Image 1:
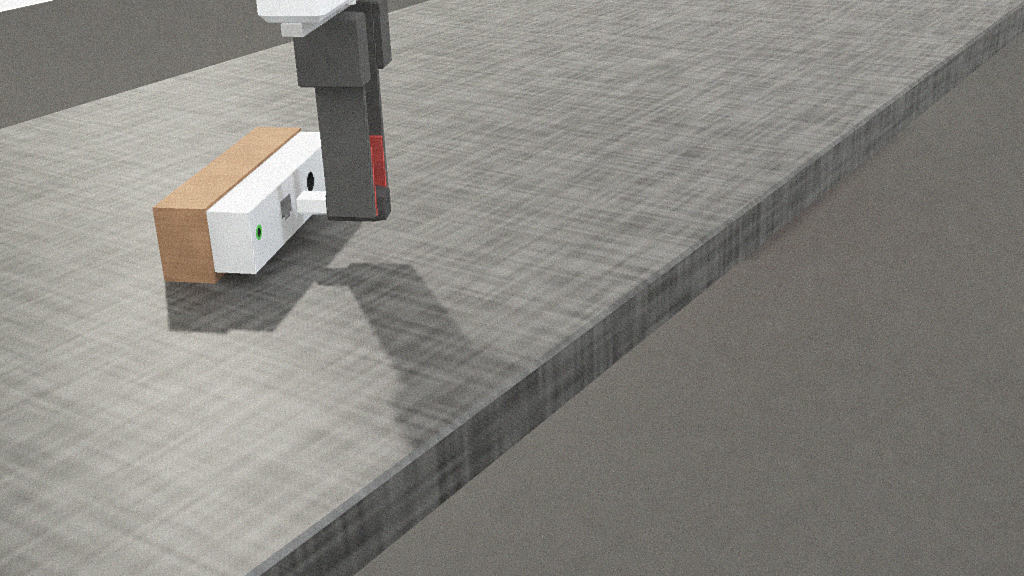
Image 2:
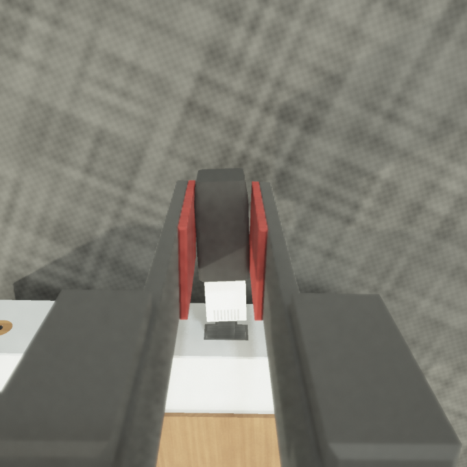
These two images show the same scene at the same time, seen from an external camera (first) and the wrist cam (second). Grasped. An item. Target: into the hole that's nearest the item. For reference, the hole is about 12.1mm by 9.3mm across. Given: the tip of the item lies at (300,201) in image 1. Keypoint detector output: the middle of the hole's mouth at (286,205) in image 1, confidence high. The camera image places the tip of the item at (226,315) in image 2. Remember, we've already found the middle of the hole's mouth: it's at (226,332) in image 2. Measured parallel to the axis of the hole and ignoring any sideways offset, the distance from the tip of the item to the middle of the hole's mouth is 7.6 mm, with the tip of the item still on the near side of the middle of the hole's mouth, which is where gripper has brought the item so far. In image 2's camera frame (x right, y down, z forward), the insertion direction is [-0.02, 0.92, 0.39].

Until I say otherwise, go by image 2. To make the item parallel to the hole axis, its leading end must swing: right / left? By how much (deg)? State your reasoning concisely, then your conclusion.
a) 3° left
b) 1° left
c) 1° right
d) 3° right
Leading end at (226,315)
30 mm back along its center line: (222,222)
If it were straight, that would be at (228,223)
The difference has a component of 6.3 px left
At about 3.59 px/mm, that's 6.3 / 3.59 = 1.8 mm
Its tail end leans asin(1.8 / 30) = 3° that way, so its leading end points right
So: a
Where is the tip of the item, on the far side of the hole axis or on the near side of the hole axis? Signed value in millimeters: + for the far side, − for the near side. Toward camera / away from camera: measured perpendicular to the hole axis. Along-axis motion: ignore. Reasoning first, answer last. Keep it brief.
Image 2: leading end at (226,315), hole at (226,332)
Image 1: leading end at (300,201), hole at (286,205)
Let g be the gap along the axis, d the offset away from image 2's camera, and s the offset to the right in image 2
s ≈ 0.0 mm
In image 2 it looks 4.9 mm out along the axis: 0.83 g + 0.56 d = 4.9
In image 1 it looks -2.3 mm across the axis (down is positive): 0.94 d + 0.35 s = -2.3
Solving: g = 7.6 mm, d = -2.4 mm
So: -2.4
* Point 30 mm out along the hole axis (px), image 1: (344,207)
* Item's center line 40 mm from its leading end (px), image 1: (379,203)
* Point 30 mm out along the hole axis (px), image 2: (228,244)
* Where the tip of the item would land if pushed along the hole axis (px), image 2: (226,336)
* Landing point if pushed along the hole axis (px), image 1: (285,201)
